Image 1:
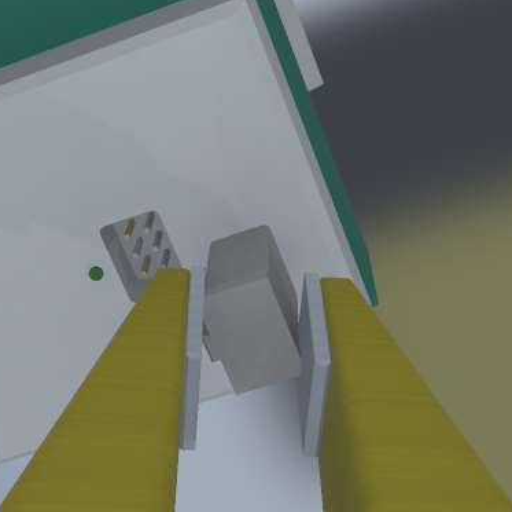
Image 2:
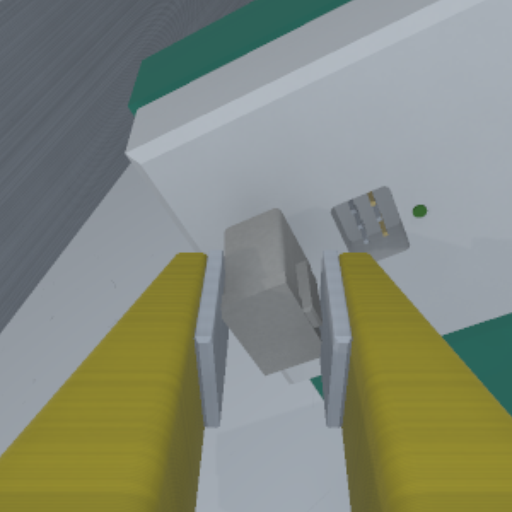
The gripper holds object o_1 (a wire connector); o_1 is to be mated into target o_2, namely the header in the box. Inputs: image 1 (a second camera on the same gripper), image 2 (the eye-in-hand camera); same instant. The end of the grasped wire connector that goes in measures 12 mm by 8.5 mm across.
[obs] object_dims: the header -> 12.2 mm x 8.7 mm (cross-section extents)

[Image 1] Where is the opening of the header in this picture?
[144, 257]
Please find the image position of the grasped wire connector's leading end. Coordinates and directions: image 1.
[253, 270]
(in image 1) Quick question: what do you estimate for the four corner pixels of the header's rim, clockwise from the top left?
[97, 228], [156, 208], [190, 285], [131, 304]
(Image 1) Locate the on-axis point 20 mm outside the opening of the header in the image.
[122, 334]
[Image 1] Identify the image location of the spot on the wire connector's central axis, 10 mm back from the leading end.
[252, 308]
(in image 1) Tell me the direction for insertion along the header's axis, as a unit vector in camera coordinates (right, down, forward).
[0.05, -0.30, 0.95]
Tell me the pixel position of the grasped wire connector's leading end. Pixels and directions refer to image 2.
[269, 248]
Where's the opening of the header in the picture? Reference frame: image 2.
[371, 229]
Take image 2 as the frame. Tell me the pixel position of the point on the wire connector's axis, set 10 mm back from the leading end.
[272, 295]
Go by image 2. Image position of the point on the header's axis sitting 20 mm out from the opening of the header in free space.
[400, 326]
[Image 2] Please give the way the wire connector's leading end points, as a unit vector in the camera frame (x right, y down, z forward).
[-0.05, -0.70, 0.71]
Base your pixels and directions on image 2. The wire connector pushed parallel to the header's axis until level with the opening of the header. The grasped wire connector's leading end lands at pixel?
[268, 236]
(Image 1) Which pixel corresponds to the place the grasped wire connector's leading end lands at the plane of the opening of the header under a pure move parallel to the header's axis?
[254, 260]
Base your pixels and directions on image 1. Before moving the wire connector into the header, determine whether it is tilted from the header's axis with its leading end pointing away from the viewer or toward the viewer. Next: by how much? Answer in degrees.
0 degrees
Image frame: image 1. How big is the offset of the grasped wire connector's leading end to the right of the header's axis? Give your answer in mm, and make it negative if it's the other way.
15
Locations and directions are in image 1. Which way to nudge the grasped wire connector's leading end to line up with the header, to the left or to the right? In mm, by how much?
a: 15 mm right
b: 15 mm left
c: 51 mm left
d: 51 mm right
b
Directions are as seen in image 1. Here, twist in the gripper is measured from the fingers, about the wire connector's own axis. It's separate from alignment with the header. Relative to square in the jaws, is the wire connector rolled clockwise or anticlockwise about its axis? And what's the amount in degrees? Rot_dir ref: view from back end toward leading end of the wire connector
25 degrees anticlockwise
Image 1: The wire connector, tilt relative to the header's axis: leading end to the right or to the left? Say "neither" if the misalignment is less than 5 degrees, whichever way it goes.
neither
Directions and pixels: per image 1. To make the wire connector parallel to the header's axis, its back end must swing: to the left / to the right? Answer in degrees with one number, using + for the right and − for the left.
0
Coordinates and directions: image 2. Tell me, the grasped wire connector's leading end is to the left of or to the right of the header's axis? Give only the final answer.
Left
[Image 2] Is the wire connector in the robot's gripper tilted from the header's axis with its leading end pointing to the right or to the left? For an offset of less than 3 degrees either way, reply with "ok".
ok
